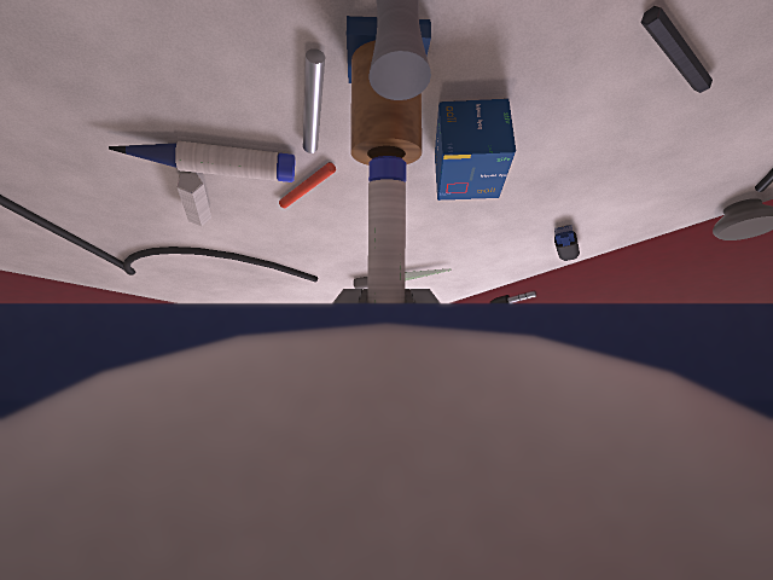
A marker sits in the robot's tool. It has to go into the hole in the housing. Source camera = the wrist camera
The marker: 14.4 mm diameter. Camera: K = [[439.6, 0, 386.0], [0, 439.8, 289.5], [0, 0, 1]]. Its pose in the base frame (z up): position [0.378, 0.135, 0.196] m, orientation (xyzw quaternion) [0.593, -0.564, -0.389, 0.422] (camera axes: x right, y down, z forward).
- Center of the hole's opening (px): (386, 153)
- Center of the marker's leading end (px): (387, 160)
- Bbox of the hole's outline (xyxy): [367, 145, 405, 161]
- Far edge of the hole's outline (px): (386, 161)
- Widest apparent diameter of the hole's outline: 38 px
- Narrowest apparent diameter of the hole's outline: 16 px
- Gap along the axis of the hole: 3 mm
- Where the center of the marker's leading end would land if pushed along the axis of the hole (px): (387, 153)

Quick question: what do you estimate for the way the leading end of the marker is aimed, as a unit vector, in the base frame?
[0.36, 0.00, -0.93]

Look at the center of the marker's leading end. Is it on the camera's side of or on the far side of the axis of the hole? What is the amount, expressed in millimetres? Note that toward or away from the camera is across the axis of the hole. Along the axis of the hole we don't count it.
Camera's side, 1 mm

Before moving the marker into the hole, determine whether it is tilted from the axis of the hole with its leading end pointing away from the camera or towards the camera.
Towards

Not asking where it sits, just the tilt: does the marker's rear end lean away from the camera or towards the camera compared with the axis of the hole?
Away

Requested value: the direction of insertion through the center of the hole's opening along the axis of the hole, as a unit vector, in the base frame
[0.24, 0.00, -0.97]

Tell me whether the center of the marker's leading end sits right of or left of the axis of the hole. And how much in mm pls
0 mm
